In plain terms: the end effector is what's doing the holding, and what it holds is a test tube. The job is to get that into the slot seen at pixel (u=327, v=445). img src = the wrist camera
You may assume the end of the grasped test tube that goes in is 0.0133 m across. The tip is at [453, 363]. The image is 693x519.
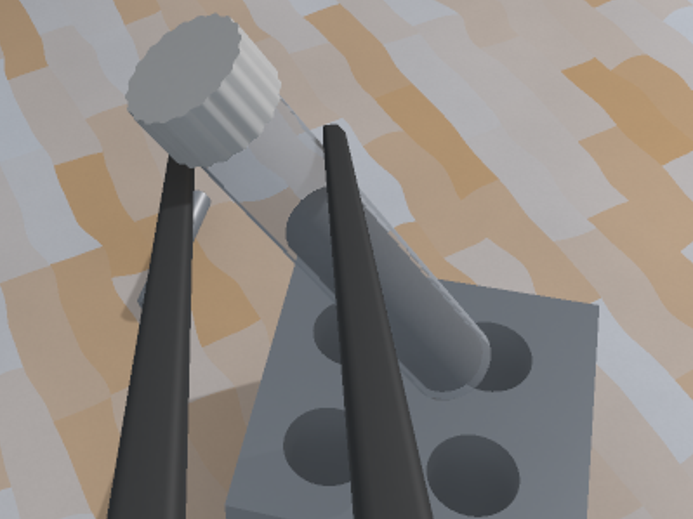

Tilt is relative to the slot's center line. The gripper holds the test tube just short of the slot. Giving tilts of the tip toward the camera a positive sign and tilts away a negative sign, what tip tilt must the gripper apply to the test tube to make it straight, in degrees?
+6°
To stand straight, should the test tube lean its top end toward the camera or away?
away
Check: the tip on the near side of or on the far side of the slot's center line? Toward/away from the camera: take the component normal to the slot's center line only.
Far side
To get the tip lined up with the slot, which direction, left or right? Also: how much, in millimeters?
19.0 mm left
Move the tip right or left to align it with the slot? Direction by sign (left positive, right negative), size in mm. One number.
19.0
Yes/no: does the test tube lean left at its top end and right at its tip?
yes
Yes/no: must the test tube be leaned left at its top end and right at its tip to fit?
no
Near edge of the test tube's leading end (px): [454, 398]
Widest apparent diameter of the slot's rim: 90 px
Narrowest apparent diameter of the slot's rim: 78 px
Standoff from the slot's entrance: 19.4 mm
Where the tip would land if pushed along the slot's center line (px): [445, 432]
